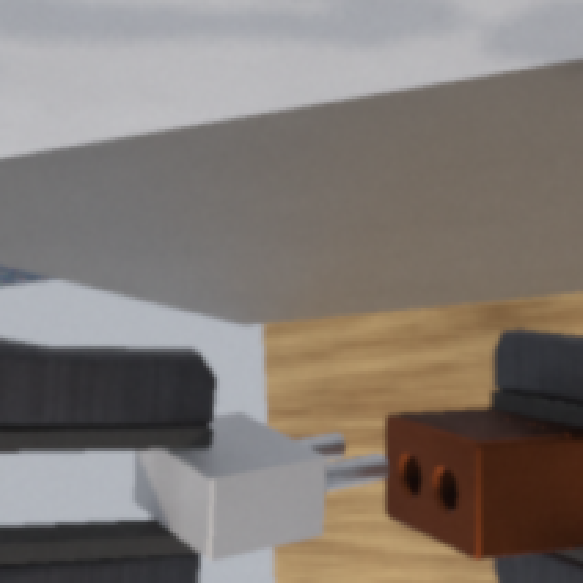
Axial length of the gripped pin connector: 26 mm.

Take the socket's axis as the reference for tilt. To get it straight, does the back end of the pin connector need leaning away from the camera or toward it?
Away from the camera
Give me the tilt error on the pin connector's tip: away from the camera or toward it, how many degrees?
Away from the camera, 10°
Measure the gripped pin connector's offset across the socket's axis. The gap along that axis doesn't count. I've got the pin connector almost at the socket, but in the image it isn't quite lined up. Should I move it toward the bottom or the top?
bottom
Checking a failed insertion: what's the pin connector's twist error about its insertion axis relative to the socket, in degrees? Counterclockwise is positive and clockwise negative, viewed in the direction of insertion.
-9°
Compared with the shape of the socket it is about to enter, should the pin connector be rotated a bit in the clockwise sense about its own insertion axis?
No
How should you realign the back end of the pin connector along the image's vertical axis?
Tilt it up
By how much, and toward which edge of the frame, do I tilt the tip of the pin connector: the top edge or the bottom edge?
5° toward the bottom edge
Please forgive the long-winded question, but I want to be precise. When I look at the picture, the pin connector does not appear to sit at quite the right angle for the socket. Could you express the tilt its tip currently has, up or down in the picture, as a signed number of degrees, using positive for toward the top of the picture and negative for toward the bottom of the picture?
+5°
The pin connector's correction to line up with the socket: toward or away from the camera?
Toward
